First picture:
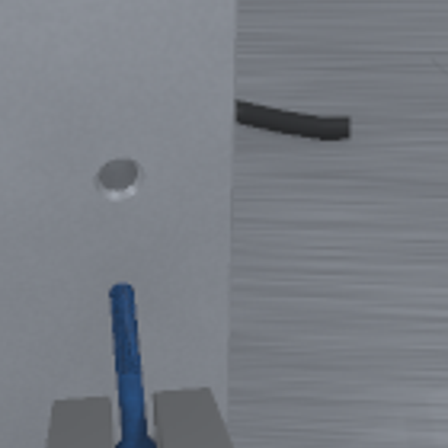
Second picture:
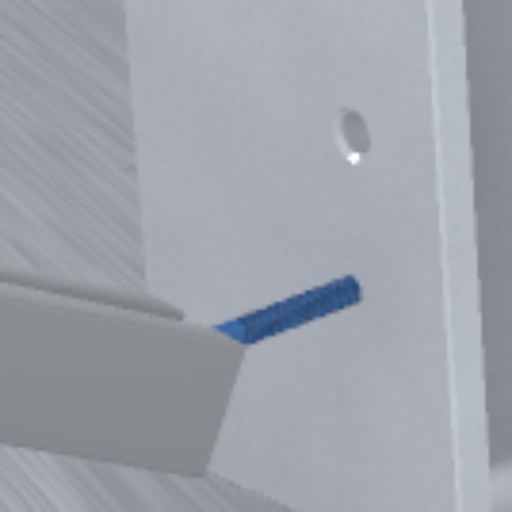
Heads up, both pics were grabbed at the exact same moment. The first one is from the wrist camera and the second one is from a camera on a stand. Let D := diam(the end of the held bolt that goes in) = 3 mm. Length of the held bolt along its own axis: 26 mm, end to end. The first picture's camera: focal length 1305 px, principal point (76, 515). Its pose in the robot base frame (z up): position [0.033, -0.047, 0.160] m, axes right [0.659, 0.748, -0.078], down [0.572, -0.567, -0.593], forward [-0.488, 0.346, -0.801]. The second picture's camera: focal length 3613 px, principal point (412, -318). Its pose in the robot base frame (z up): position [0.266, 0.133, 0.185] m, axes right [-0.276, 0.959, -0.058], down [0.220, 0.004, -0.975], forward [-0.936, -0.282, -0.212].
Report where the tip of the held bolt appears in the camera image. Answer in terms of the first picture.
(121, 290)
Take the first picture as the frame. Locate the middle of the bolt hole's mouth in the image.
(119, 179)
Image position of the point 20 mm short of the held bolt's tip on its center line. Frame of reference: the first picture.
(133, 424)
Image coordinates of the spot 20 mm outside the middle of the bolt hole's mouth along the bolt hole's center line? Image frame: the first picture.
(155, 305)
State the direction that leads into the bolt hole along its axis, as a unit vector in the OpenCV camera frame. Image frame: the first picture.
[-0.16, -0.79, 0.60]
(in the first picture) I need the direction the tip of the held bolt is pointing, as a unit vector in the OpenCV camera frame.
[-0.05, -0.83, 0.55]
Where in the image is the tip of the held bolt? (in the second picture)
(354, 288)
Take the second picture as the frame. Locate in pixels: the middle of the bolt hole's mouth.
(351, 134)
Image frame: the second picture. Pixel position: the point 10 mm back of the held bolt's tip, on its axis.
(270, 321)
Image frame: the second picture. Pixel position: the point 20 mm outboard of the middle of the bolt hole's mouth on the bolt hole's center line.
(191, 190)
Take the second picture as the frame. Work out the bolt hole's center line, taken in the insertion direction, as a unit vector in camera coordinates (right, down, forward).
[0.75, -0.18, 0.64]
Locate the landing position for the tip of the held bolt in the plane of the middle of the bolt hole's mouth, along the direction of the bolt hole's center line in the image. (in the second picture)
(356, 287)
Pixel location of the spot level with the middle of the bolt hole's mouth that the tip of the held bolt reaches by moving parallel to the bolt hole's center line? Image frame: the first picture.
(120, 288)
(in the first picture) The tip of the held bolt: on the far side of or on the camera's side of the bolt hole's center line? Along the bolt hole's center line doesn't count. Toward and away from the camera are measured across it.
far side
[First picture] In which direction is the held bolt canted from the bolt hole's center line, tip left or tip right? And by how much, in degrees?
right, 7°
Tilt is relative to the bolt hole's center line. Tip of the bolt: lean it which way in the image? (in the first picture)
Left
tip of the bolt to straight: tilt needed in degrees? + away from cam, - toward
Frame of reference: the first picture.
+2°
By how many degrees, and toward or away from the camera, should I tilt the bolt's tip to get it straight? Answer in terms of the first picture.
2 degrees, away from the camera.
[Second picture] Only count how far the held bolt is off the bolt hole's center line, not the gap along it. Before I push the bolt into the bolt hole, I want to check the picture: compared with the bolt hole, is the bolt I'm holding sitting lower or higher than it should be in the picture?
lower
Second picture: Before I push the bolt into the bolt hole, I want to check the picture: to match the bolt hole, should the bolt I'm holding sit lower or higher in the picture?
higher
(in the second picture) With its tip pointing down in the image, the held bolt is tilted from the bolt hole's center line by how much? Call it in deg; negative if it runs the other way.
0
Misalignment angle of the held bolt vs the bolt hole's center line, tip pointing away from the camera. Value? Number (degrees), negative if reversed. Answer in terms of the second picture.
-7
